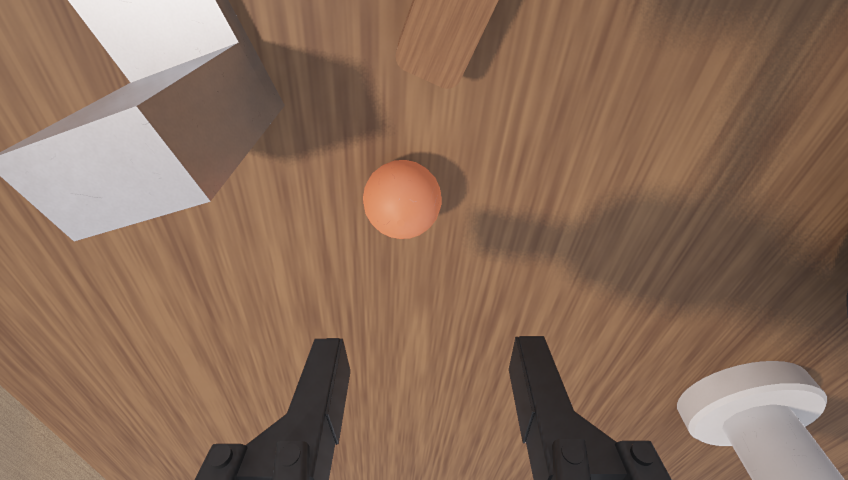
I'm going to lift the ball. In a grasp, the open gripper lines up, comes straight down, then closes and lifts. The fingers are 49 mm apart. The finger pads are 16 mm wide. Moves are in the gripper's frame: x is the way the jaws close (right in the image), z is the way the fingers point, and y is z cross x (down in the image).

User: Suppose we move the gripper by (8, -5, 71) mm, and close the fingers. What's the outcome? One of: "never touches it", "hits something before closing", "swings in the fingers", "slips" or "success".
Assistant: hits something before closing

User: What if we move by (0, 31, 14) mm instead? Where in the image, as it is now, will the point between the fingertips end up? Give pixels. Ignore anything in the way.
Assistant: (429, 371)

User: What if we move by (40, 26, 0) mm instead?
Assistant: (547, 398)

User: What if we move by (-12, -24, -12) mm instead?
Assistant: (378, 335)

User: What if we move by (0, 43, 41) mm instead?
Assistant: (428, 331)

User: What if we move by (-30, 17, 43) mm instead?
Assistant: (355, 290)

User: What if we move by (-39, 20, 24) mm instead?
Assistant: (327, 332)

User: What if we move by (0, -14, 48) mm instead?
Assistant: (427, 221)

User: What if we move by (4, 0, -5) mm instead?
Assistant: (441, 370)
